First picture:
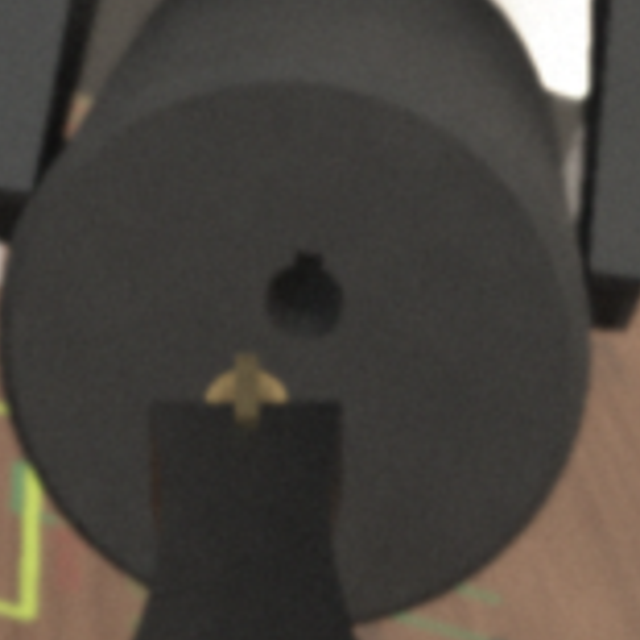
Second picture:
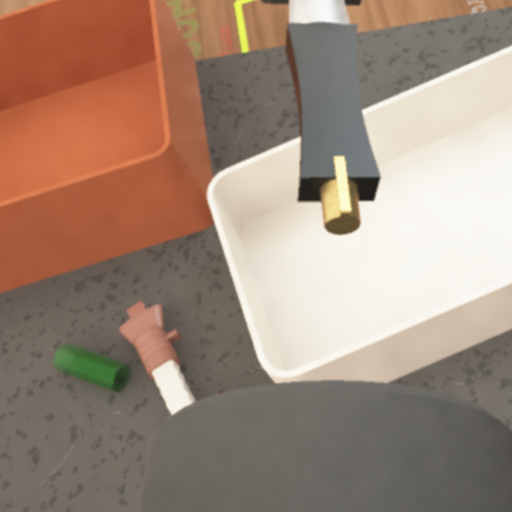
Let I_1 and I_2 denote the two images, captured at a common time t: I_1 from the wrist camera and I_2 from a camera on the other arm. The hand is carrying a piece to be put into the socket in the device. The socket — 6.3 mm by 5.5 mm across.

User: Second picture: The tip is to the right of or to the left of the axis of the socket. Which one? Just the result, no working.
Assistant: Right
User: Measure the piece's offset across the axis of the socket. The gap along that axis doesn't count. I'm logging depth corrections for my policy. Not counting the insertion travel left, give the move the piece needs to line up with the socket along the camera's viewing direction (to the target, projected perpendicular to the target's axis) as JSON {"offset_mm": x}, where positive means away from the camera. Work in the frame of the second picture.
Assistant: {"offset_mm": 3}
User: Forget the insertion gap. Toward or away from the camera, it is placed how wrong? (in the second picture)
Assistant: Too much toward the camera
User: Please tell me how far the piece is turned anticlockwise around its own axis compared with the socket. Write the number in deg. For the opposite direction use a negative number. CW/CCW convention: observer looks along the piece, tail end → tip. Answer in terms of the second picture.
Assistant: 6
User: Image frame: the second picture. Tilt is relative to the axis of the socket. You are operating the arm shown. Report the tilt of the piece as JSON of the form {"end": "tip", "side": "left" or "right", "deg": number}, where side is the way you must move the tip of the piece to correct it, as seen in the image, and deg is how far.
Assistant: {"end": "tip", "side": "left", "deg": 5}
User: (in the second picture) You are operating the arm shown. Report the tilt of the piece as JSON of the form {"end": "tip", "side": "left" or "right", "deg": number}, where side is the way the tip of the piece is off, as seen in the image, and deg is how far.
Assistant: {"end": "tip", "side": "right", "deg": 5}
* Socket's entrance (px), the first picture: (304, 302)
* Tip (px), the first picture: (246, 408)
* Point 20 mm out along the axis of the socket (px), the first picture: (281, 417)
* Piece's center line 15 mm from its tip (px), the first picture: (245, 529)
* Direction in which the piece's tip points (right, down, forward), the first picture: [0.00, -0.16, 0.99]
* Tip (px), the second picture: (342, 225)
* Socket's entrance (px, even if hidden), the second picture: (327, 429)
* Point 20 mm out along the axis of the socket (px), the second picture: (327, 272)
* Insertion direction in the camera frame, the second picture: [0.00, 0.84, -0.54]
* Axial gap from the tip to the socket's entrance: 25 mm
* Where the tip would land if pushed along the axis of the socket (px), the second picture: (344, 422)
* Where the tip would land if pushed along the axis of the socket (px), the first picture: (280, 263)
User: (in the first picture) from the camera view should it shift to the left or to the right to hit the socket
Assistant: to the right
